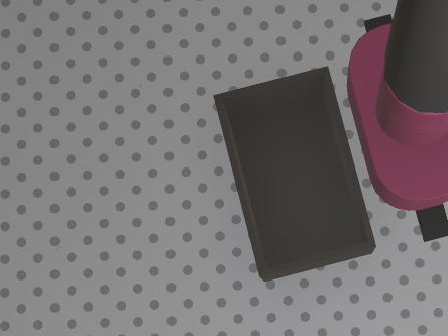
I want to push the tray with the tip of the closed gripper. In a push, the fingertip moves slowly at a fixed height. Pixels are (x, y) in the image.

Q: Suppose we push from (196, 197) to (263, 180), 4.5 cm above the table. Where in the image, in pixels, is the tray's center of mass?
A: (295, 178)

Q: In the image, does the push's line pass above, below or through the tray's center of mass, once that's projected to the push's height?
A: Through it

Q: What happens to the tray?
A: It slides along with almost no turn.
